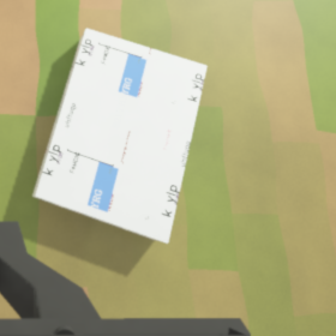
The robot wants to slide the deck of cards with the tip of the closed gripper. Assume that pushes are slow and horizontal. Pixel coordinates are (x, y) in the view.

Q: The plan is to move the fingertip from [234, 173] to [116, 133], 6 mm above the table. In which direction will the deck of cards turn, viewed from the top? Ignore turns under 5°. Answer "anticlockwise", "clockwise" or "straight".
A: straight
